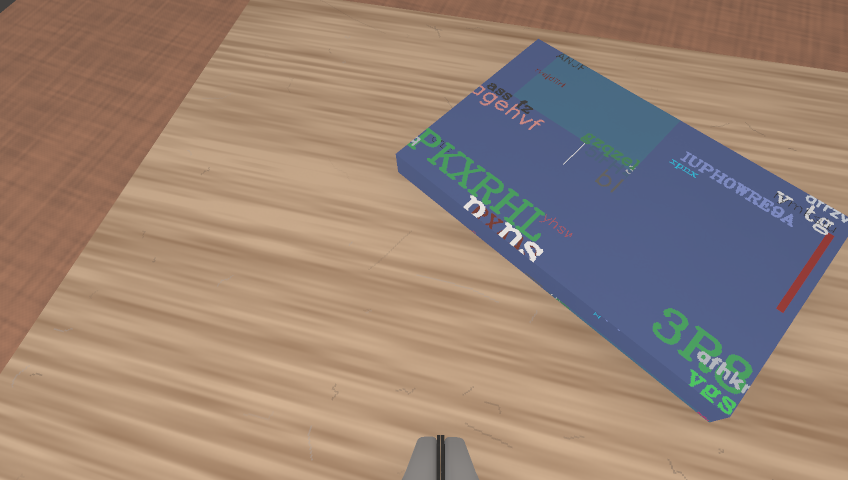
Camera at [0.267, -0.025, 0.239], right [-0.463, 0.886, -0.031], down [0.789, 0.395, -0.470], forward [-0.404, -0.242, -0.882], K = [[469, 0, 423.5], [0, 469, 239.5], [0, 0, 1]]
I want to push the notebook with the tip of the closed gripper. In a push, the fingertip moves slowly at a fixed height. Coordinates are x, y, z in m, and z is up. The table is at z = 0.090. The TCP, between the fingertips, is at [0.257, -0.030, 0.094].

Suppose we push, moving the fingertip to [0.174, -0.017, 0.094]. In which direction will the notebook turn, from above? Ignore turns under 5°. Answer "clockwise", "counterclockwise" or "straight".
straight
